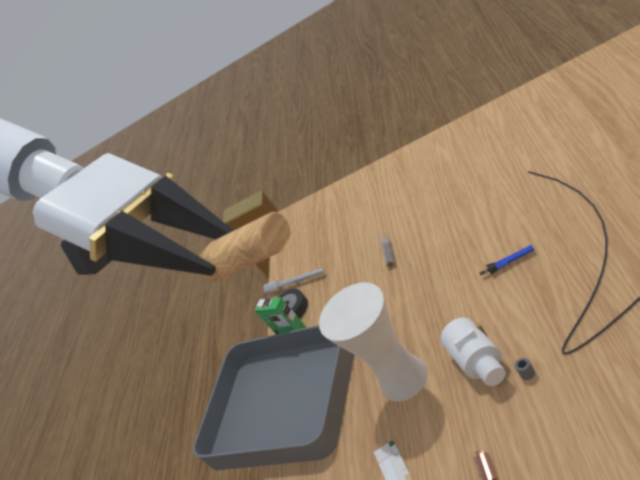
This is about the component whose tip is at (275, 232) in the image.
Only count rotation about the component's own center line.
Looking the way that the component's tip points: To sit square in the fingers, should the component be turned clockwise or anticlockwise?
Anticlockwise
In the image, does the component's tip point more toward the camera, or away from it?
Toward
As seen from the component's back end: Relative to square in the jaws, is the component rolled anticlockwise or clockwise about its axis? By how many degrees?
Clockwise, 4 degrees
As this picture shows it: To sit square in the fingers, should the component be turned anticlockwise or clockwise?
Clockwise
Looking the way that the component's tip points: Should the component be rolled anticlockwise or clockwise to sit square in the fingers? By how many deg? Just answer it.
Anticlockwise, 4 degrees
